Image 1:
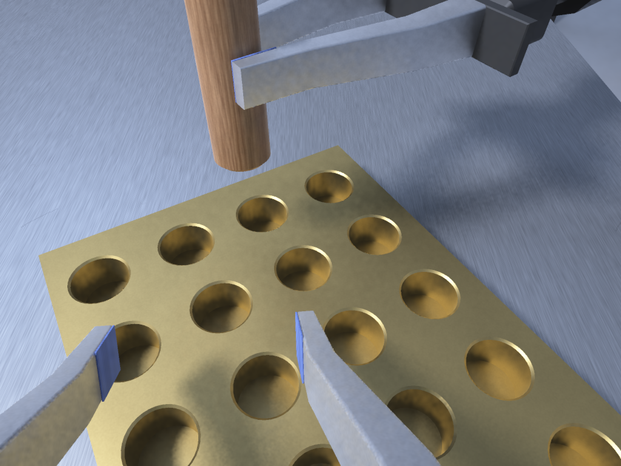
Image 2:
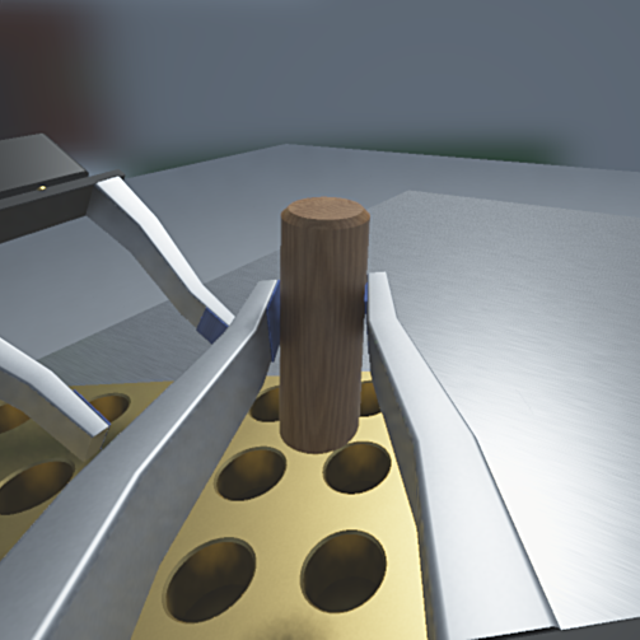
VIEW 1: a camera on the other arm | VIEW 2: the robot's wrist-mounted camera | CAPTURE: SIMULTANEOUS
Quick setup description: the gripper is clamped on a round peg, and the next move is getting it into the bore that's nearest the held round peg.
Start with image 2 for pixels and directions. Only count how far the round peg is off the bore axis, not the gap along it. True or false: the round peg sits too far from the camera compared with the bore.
True

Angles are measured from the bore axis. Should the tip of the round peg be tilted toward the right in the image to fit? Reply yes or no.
yes

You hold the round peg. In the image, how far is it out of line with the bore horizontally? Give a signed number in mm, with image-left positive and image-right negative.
+3.6 mm

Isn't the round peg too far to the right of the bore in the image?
No

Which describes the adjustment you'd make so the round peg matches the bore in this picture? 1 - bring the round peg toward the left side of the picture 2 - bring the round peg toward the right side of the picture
2

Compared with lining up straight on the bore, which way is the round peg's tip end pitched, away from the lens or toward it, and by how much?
Away from the lens, 2°
